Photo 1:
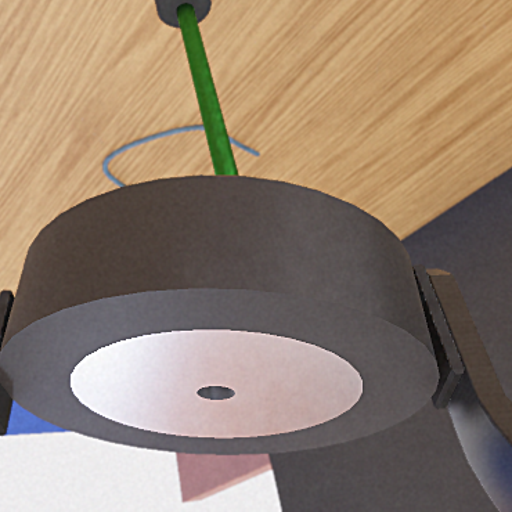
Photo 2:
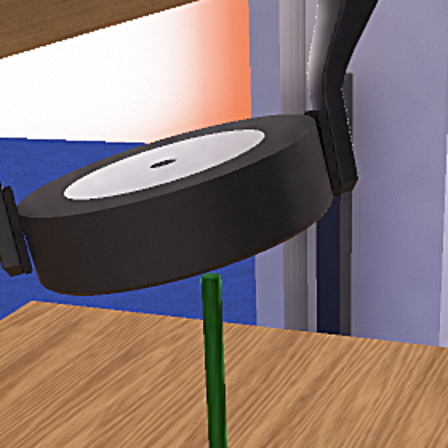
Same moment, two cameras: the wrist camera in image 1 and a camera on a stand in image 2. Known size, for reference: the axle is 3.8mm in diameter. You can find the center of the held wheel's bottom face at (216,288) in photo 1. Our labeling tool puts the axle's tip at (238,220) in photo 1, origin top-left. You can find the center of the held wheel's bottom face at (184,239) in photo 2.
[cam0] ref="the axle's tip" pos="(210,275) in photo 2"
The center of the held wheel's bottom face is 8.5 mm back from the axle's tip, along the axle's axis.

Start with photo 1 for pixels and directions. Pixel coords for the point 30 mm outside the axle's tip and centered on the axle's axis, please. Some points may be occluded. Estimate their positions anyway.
(294,441)
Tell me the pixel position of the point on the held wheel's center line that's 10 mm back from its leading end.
(216,358)
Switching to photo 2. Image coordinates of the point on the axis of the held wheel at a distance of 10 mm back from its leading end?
(169,186)
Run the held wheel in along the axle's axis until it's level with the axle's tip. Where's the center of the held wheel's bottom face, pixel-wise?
(186,283)
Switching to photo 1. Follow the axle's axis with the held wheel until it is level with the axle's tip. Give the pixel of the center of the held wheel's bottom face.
(205,236)
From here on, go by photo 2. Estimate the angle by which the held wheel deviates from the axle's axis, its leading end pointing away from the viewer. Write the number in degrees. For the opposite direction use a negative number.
-3.1
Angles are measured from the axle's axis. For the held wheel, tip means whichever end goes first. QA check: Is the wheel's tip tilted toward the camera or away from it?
The tip is tilted 3.1° toward the camera.
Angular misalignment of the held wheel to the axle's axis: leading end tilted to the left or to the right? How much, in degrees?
12.6° right
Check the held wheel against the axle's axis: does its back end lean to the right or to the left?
left
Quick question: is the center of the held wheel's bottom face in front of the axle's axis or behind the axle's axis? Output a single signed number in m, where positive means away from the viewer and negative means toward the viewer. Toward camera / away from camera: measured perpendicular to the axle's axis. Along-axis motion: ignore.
-0.0039
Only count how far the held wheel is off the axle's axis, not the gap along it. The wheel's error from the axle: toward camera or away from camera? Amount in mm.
Toward camera, 3.9 mm.
